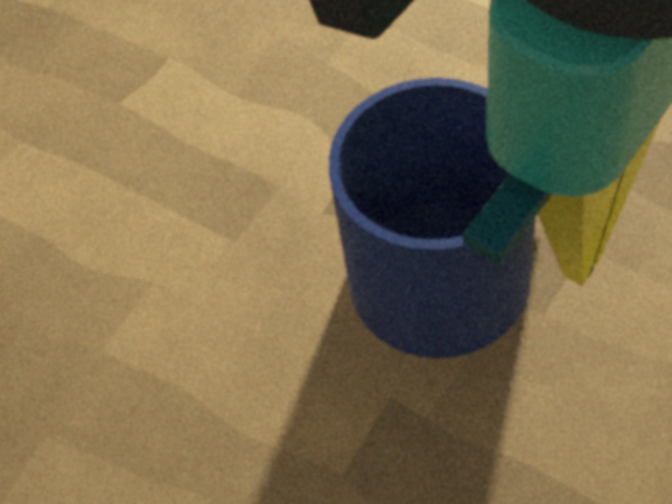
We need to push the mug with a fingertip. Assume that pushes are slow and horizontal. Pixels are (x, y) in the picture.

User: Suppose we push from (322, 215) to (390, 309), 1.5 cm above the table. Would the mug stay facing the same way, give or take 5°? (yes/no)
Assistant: no

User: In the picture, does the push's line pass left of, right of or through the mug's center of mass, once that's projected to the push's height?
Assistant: Left of it

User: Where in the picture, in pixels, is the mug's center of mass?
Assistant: (448, 219)

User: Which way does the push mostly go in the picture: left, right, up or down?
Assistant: down
